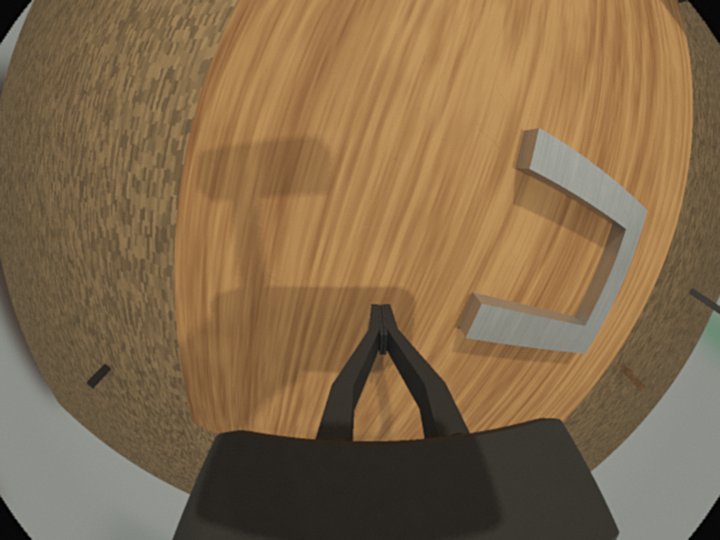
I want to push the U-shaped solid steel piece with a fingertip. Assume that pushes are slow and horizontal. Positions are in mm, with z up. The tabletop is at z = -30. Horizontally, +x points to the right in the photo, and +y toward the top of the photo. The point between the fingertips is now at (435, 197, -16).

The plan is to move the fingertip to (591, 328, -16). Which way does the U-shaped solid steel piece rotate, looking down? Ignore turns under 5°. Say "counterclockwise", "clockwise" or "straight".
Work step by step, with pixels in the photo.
The push goes from (380, 314) to (592, 144).
In the photo, it goes mostly right.
The center of mass is at (582, 266).
The push's line passes above the center of mass.
Pushing right, above the center of mass, turns it clockwise.
Answer: clockwise

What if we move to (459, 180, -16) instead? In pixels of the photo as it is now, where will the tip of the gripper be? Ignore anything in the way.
(413, 333)

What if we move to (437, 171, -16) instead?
(381, 344)

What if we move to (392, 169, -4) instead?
(317, 356)

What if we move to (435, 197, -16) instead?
(381, 314)
